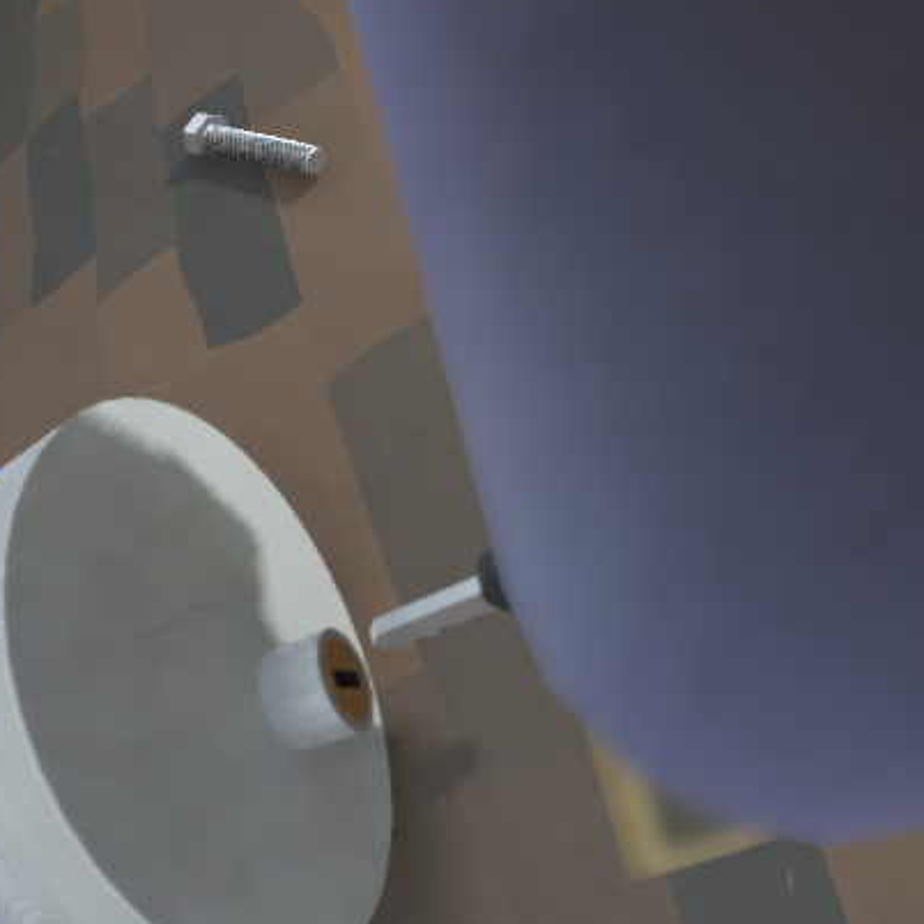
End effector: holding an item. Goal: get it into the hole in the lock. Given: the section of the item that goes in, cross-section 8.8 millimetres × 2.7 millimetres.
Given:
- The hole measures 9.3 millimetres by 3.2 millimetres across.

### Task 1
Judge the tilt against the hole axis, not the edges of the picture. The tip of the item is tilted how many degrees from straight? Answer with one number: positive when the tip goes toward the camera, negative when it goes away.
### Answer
-7°
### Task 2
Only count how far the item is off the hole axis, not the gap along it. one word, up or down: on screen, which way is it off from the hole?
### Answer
up
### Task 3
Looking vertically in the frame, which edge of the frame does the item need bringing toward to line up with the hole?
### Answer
The bottom edge
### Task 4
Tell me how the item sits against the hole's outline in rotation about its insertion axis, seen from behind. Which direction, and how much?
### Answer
Clockwise, 12 degrees
